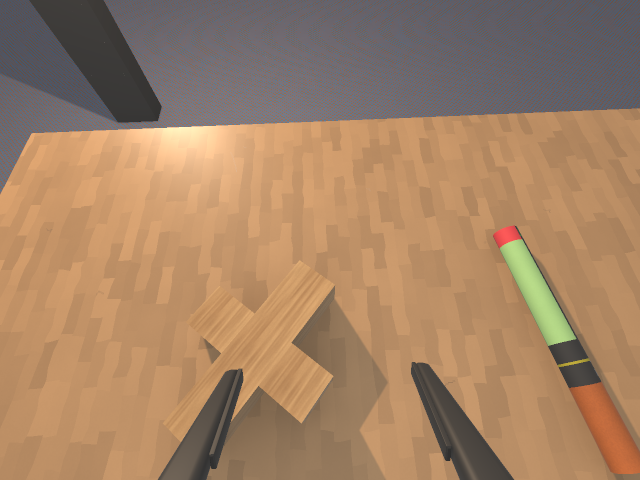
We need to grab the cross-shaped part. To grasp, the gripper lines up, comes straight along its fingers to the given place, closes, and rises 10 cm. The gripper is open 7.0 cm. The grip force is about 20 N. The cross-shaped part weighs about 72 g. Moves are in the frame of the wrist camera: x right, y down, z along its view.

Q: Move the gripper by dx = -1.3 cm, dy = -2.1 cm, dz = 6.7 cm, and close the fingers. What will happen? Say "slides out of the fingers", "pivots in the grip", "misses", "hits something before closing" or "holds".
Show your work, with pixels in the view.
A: Open fingertips: (247, 295) and (360, 291)
Their height above the table: 1.6 cm
Way in: a finger hits the cross-shaped part at (240, 313).
Answer: hits something before closing

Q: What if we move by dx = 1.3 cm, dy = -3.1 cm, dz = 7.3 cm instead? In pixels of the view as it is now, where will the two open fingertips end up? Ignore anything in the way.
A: (290, 279) and (400, 274)
